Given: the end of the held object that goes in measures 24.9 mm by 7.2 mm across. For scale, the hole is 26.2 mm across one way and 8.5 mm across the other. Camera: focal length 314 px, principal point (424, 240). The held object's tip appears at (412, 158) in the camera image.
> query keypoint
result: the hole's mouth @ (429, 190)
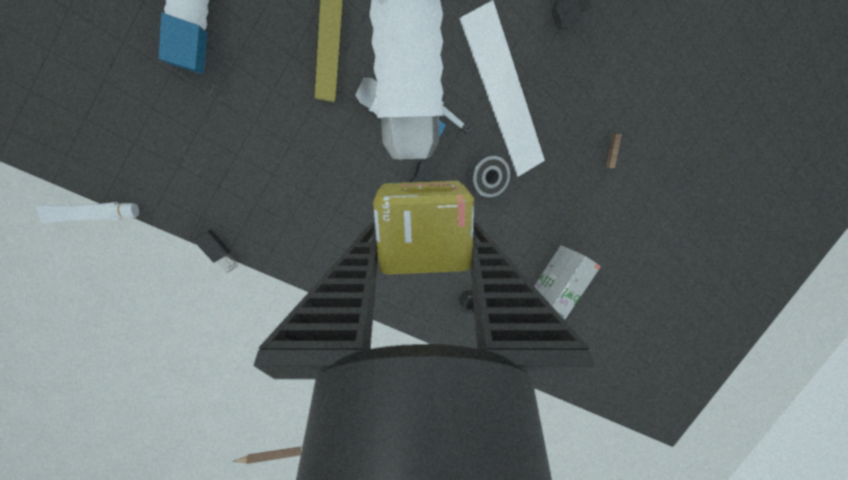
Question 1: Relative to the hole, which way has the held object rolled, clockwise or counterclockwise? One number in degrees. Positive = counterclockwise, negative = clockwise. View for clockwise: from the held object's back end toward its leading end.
4
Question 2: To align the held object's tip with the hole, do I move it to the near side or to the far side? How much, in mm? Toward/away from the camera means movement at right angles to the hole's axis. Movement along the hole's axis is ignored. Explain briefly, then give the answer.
Leading end at (412, 158), hole at (429, 190)
Gap along the axis ≈ 13.1 mm
Pushed straight in, it lands at (413, 187)
Its miss has a component of 3.0 px to the far side
Scale that way ≈ 0.49 px/mm
Offset = 3.0 / 0.49 = 6.1 mm
Answer: near side, 6.1 mm
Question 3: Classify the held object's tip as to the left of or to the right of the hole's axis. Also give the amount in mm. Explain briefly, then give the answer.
Leading end at (412, 158), hole at (429, 190)
Gap along the axis ≈ 13.1 mm
Pushed straight in, it lands at (413, 187)
Its miss has a component of 16.2 px left
Scale that way ≈ 2.24 px/mm
Offset = 16.2 / 2.24 = 7.2 mm
Answer: left, 7.2 mm
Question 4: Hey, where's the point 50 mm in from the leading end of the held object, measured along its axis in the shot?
(406, 23)
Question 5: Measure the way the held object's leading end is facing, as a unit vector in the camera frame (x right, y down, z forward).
[0.03, 0.93, 0.37]
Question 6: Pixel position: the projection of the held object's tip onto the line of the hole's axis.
(429, 159)
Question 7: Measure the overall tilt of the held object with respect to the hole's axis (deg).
0°
